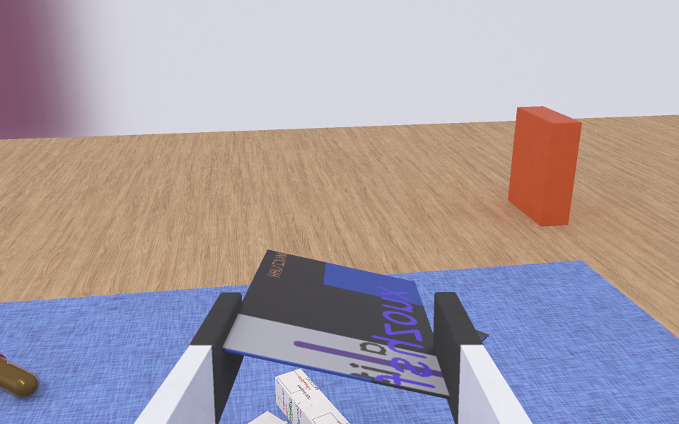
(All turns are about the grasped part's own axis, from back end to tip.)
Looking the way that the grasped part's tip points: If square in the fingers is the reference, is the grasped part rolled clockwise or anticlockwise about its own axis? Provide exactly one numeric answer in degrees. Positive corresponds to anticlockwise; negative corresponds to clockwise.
-13
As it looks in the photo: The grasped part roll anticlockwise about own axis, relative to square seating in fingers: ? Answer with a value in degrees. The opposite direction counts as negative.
-13
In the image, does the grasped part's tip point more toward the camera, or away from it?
Away
